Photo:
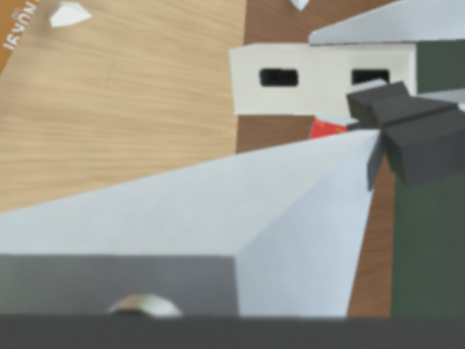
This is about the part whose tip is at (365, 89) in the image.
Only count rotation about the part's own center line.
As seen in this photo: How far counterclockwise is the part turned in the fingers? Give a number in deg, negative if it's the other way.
10
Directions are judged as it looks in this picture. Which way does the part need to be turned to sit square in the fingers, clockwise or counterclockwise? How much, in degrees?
clockwise, 10°
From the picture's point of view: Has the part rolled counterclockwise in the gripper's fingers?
yes
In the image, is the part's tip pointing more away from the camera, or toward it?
away
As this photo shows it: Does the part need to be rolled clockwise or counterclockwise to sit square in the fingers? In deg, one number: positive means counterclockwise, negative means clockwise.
-10
